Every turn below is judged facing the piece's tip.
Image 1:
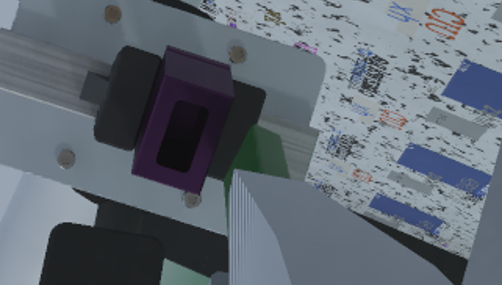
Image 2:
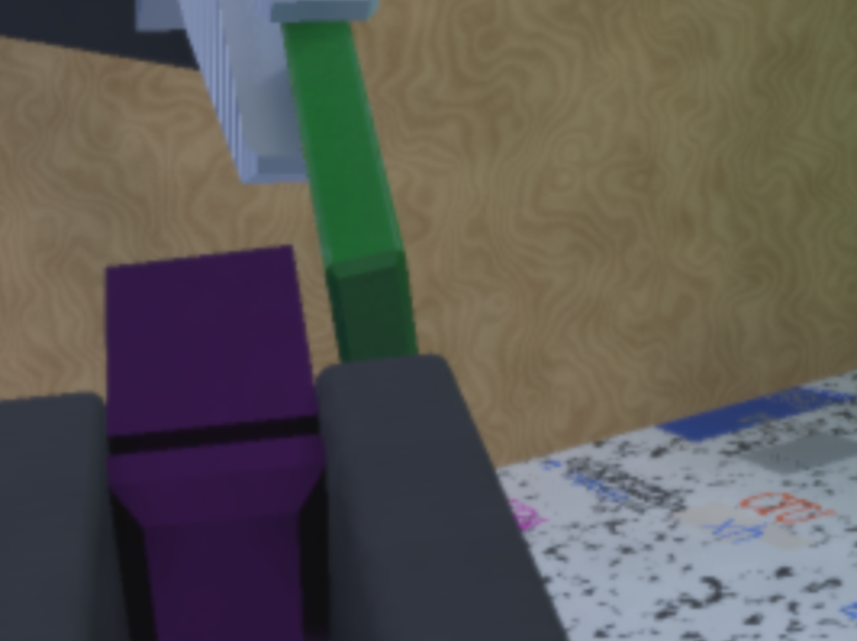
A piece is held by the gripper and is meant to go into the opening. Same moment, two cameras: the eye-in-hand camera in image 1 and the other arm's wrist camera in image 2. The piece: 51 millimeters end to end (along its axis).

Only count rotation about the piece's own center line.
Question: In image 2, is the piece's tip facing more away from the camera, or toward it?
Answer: toward
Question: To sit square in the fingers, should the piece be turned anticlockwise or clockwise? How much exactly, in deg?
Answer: clockwise, 14°
